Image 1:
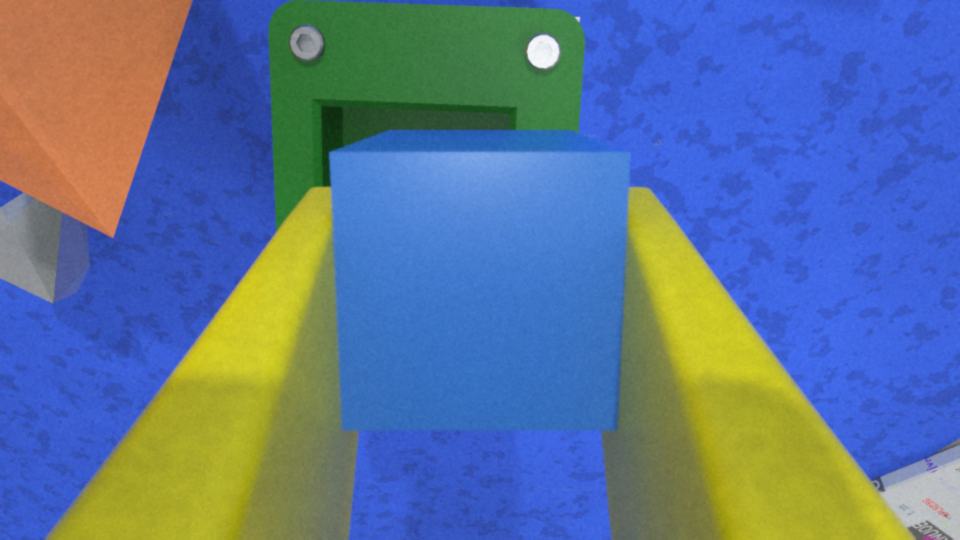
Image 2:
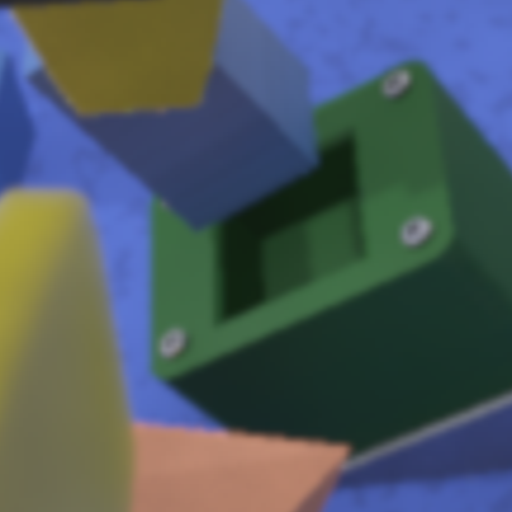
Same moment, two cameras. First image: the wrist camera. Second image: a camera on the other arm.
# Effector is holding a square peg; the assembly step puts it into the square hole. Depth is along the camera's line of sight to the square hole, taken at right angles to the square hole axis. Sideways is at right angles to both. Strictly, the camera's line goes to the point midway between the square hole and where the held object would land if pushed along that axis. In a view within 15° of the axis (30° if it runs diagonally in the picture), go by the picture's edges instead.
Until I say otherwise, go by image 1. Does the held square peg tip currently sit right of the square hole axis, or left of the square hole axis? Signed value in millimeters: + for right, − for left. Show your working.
Tip at (479, 219), square hole at (412, 204)
Gap along the axis ≈ 8.2 mm
Pushed straight in, it lands at (483, 208)
Its miss has a component of 71.3 px right
Scale that way ≈ 7.0 px/mm
Offset = 71.3 / 7.0 = 10.2 mm
So: +10.2
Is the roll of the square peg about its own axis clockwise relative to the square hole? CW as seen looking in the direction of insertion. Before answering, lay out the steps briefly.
Across its tip, its midline runs from (391, 219) to (568, 219)
Matched to the square hole, that would run from (391, 216) to (568, 223)
So it's rolled about 2° counterclockwise
So: No
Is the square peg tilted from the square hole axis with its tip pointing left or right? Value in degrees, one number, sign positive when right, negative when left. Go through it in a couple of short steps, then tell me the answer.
Tip at (479, 219)
30 mm back along its center line: (479, 272)
If it were straight, that would be at (459, 285)
The difference has a component of 20.9 px right
At about 10.86 px/mm, that's 20.9 / 10.86 = 1.9 mm
Its tail end leans asin(1.9 / 30) = 4° that way, so its tip points left
So: -4
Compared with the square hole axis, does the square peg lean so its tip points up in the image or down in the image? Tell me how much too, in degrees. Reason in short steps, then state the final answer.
Tip at (479, 219)
30 mm back along its center line: (479, 272)
If it were straight, that would be at (459, 285)
The difference has a component of 12.7 px up in the image
At about 10.46 px/mm, that's 12.7 / 10.46 = 1.2 mm
Its tail end leans asin(1.2 / 30) = 2° that way, so its tip points down in the image
So: Down, 2 degrees
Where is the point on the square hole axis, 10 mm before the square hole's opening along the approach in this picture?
(400, 218)
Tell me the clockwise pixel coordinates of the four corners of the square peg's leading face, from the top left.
(389, 130), (570, 130), (565, 304), (394, 304)
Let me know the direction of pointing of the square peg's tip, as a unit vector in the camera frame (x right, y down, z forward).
[0.00, -0.23, 0.97]
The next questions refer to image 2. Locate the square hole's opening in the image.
(285, 225)
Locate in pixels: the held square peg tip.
(253, 149)
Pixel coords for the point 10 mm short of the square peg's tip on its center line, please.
(214, 111)
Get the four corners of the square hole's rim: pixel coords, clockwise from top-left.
(215, 198), (350, 131), (362, 254), (219, 320)
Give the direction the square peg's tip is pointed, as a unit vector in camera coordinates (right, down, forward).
[0.55, 0.51, 0.66]
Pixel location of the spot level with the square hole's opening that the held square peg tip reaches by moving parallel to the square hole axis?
(282, 178)
